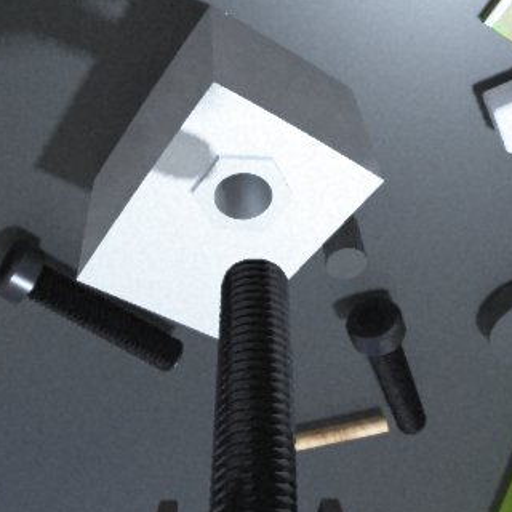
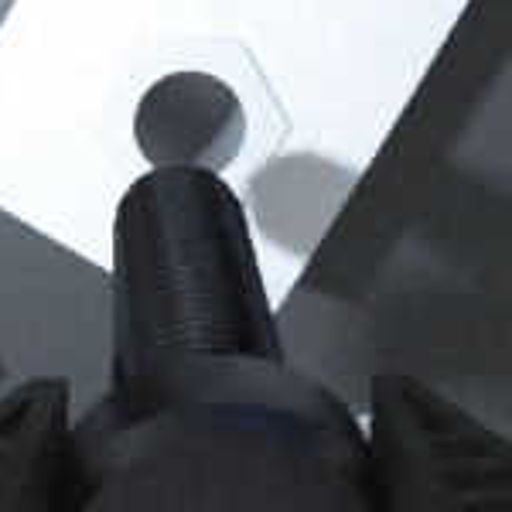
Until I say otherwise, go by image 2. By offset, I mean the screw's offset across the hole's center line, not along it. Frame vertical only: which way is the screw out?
Toward the bottom

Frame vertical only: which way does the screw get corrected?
Toward the top

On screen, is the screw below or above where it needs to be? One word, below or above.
below

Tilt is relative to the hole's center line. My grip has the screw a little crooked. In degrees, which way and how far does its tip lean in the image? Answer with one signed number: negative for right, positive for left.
3°

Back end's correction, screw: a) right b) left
b

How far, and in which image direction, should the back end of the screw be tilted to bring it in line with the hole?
3° to the left

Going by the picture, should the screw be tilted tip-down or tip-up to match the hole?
tip-down

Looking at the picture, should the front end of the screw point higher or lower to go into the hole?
lower
